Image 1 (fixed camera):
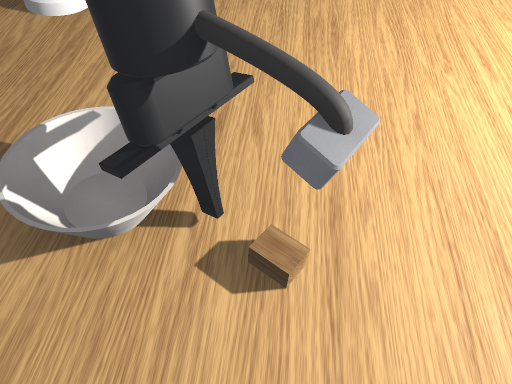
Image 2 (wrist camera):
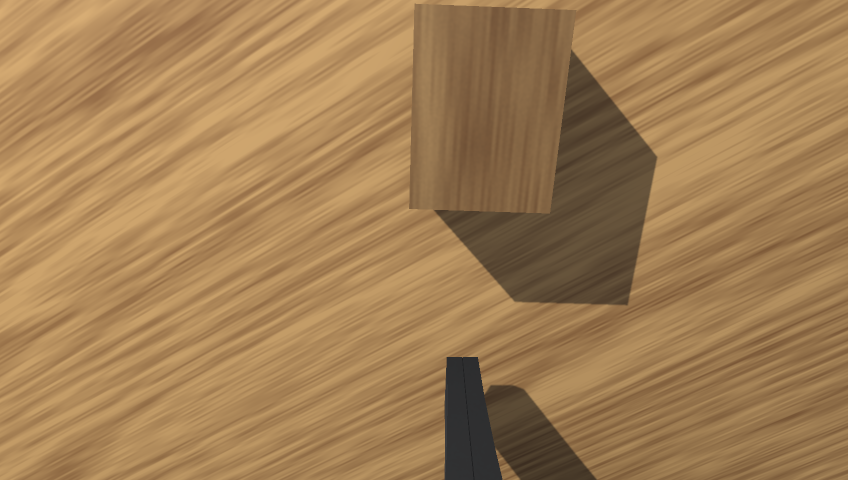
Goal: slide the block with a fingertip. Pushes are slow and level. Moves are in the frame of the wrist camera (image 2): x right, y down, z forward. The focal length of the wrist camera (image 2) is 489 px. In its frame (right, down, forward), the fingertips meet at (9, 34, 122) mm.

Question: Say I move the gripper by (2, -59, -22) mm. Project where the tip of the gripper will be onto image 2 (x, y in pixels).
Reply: (479, 118)

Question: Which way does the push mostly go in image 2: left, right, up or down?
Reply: up

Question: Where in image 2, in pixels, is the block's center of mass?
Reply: (480, 110)

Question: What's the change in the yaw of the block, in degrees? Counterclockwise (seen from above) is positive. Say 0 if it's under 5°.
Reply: 0
